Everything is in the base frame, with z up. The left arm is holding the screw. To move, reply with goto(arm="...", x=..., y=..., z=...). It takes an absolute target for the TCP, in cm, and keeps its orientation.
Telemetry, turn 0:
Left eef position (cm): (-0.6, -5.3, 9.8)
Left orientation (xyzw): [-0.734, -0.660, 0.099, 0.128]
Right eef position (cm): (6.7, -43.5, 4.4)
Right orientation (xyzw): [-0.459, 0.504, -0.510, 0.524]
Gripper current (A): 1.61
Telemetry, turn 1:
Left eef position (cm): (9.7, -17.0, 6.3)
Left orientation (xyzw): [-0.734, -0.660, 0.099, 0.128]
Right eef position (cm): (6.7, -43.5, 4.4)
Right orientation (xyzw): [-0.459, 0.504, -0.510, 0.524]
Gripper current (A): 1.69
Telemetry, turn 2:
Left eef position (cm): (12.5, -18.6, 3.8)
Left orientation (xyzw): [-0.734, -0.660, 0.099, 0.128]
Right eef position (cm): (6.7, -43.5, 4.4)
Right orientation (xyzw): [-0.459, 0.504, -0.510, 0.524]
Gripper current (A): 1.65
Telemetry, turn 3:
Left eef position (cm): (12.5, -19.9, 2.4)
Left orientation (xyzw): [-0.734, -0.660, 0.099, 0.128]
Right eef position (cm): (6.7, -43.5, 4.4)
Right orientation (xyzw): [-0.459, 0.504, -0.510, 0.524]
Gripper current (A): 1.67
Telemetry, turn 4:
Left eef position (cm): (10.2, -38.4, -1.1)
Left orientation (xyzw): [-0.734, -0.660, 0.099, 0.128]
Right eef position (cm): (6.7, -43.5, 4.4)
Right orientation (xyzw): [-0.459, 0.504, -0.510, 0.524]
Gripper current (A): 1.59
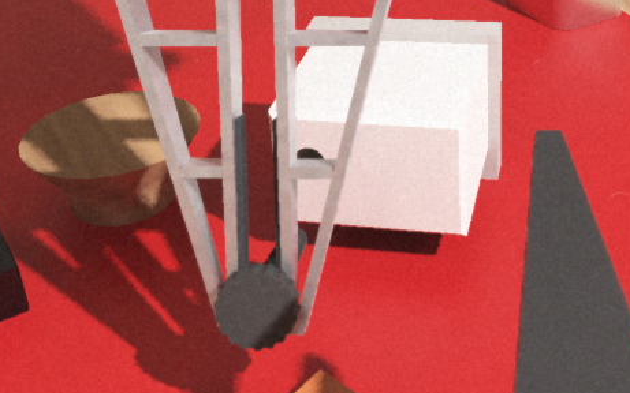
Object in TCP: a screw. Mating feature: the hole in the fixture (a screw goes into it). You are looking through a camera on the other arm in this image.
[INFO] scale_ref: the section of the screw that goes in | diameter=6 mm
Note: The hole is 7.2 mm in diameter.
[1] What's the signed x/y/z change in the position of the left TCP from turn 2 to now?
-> (-2.3, -19.8, -4.9)

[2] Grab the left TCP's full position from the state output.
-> (10.2, -38.4, -1.1)
